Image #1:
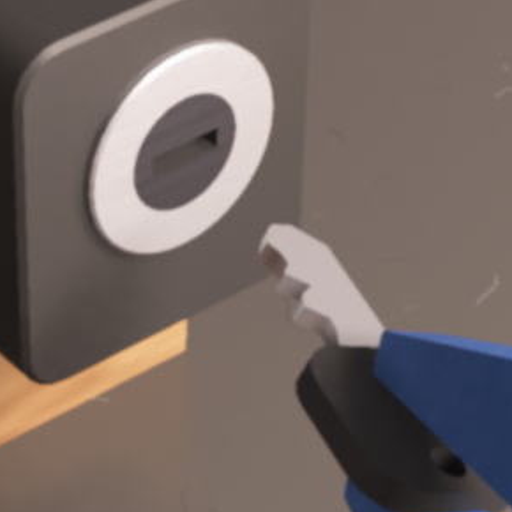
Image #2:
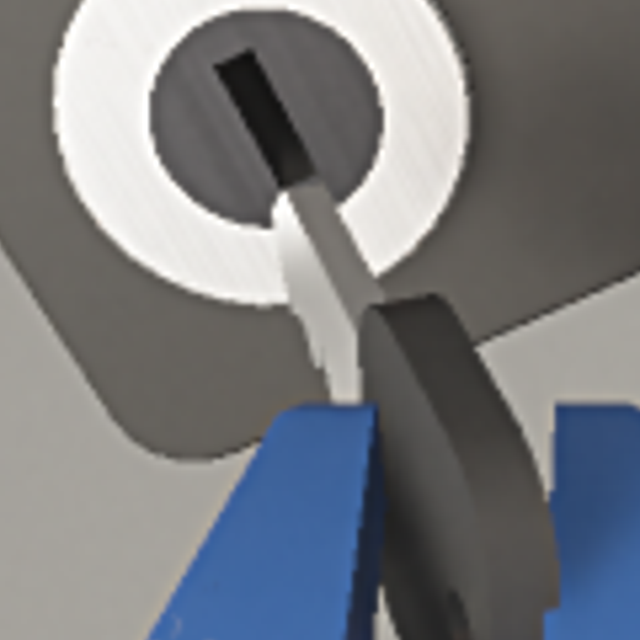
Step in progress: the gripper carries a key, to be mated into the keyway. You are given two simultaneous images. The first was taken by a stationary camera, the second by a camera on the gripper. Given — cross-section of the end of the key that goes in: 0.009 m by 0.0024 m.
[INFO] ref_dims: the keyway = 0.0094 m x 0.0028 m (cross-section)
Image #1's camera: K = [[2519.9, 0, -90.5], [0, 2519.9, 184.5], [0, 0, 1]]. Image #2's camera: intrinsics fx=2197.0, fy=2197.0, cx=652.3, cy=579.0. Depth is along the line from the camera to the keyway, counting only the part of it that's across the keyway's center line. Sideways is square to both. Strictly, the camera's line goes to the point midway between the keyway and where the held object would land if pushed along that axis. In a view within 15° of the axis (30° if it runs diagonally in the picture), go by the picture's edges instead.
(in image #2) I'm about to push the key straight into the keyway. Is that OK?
Not yet. Tilt the key's back end 14° to the left and 9° toward the viewer, pivoting on its tip. Turn it 23° anticlockwise, as seen from its back end. Shift the key 1.4 mm to the left. Then guide it straight in.
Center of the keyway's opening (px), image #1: [185, 152]
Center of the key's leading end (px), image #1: [276, 233]
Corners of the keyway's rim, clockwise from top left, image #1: [152, 157], [217, 127], [216, 147], [152, 177]
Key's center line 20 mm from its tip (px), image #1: [364, 362]
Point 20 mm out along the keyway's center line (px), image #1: [305, 237]
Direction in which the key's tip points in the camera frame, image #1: [-0.35, -0.65, 0.67]
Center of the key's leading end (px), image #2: [294, 227]
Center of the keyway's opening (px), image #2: [267, 120]
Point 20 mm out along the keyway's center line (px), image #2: [270, 247]
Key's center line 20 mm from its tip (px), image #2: [396, 427]
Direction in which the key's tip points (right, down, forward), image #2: [-0.38, -0.63, 0.68]
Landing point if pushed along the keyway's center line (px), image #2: [289, 125]
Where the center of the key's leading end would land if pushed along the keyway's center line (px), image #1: [178, 163]
